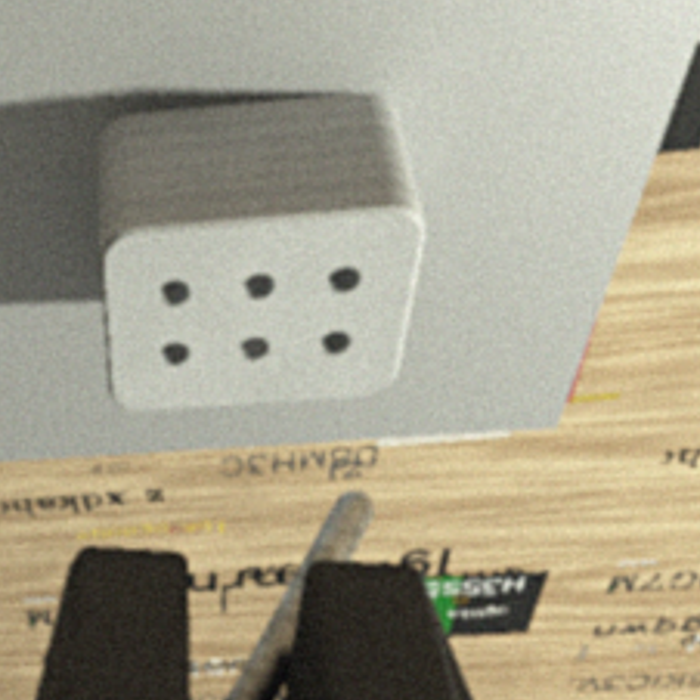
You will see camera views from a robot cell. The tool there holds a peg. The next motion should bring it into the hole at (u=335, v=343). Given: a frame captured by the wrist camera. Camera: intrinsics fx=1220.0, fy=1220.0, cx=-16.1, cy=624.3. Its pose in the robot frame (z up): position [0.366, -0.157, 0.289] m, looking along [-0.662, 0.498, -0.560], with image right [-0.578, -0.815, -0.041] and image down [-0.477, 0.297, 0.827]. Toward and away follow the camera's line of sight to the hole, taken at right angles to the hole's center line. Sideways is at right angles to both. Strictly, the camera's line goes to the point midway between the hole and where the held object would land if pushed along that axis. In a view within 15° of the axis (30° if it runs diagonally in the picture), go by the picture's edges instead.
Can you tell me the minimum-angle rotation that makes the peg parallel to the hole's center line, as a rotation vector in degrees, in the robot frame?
[24, -16, 0]

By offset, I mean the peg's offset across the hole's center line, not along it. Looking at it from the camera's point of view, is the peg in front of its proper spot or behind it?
front

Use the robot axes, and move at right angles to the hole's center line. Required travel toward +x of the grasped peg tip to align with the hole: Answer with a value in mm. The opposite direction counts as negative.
-22.0

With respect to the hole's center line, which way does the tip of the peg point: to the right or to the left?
Right

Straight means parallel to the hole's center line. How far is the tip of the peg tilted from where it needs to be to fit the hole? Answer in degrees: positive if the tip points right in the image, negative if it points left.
+27°

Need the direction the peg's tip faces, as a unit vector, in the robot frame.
[-0.26, -0.40, -0.88]

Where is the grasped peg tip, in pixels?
(361, 497)

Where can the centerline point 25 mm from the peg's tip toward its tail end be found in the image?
(269, 666)

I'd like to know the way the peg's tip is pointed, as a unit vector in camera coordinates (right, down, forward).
[0.51, -0.72, 0.47]

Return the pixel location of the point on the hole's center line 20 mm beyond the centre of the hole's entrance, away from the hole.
(353, 446)

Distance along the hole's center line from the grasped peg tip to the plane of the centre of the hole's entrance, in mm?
47.3 mm

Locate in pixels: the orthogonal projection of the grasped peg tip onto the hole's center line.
(381, 611)

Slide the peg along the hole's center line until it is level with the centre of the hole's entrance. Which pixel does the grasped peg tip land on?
(313, 218)

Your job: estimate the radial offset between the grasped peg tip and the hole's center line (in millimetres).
22.8 mm
